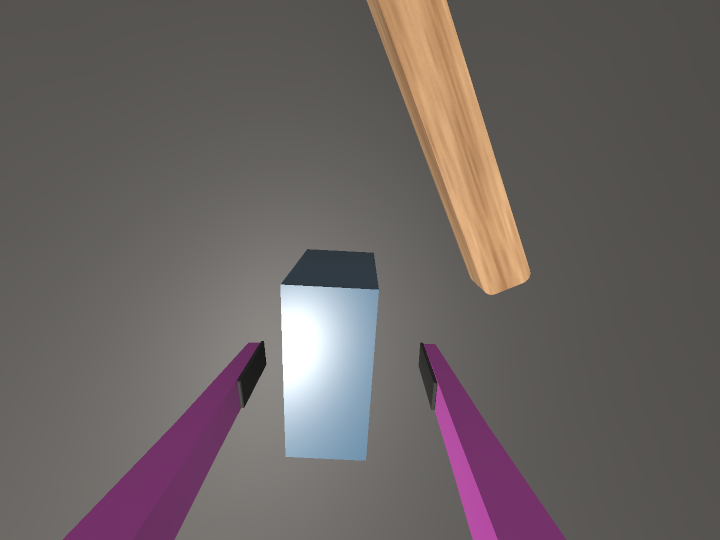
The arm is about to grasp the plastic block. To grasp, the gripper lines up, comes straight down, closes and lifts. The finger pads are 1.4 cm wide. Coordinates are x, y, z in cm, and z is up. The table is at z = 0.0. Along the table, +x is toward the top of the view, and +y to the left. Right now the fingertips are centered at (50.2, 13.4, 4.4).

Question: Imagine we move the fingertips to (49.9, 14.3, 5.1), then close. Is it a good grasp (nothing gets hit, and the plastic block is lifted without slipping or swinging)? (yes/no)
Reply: yes
